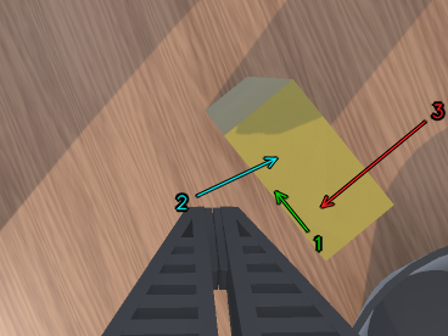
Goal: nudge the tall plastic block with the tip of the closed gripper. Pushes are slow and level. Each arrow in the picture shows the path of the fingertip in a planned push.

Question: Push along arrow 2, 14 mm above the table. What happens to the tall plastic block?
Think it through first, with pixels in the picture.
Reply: The push goes from (197, 195) to (276, 158).
In the picture, it goes mostly right.
The center of mass is at (277, 146). Projected to the push's height, it's at (261, 135).
The push's line passes below the center of mass.
Pushing right, below the center of mass, turns it counterclockwise.
Answer: It slides, and turns counterclockwise by about 40° (seen from above).
